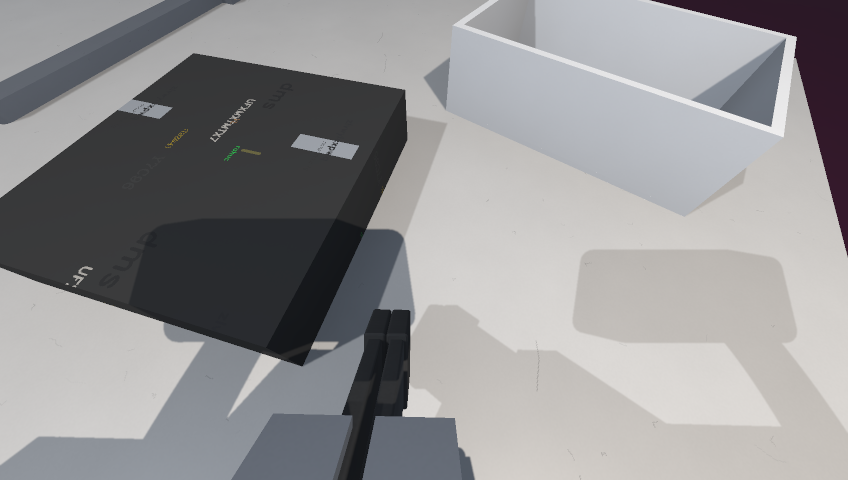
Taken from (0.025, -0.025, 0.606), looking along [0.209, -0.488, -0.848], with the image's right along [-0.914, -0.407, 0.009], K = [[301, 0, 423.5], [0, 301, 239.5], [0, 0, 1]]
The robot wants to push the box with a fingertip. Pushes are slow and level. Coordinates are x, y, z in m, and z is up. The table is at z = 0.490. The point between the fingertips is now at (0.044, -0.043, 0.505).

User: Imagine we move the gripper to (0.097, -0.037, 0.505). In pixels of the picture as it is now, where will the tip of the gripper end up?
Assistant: (250, 294)

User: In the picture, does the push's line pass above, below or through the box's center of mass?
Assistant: Below it

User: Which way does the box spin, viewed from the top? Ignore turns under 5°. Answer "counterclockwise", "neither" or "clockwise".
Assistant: clockwise
